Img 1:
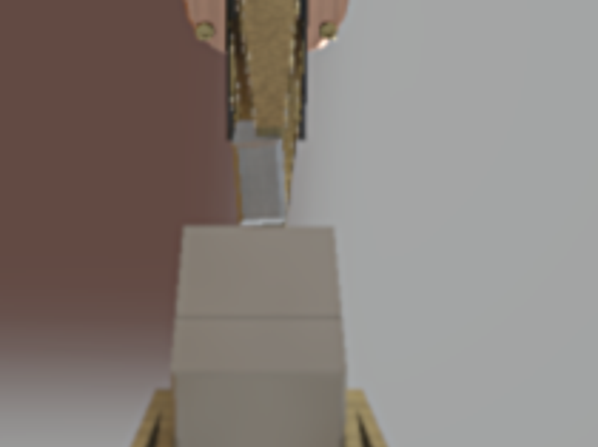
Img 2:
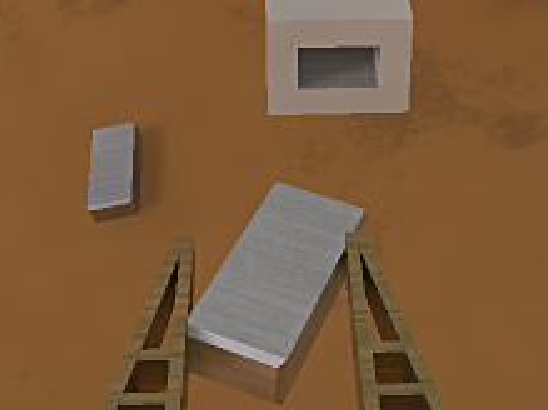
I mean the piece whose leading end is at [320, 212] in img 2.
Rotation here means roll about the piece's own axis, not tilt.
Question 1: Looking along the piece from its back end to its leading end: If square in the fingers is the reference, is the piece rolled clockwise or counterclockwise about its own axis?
Clockwise

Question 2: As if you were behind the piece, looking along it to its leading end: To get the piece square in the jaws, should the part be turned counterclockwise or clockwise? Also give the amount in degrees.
Counterclockwise, 4.4°

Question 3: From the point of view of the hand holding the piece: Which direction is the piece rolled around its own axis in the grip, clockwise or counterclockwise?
Clockwise

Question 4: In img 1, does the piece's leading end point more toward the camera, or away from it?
Toward
